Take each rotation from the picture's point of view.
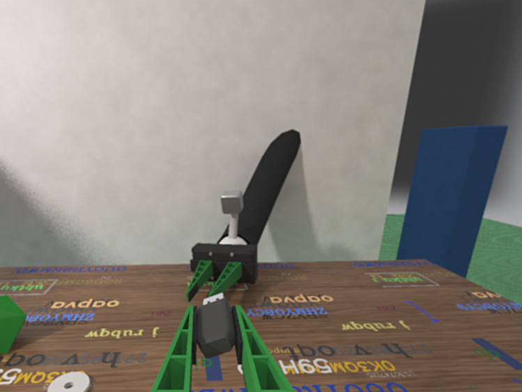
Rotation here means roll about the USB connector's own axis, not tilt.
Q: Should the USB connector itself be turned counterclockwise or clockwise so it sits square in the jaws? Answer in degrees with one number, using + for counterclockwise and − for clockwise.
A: -22
